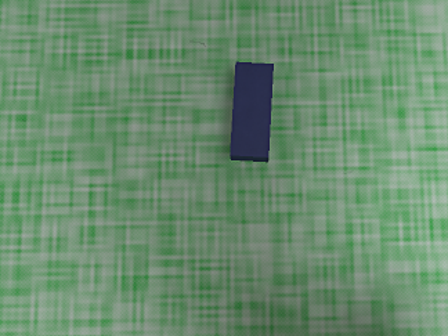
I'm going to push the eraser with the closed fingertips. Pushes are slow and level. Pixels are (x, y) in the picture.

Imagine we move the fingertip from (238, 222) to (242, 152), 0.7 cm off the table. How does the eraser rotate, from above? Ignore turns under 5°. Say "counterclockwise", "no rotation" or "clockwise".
no rotation
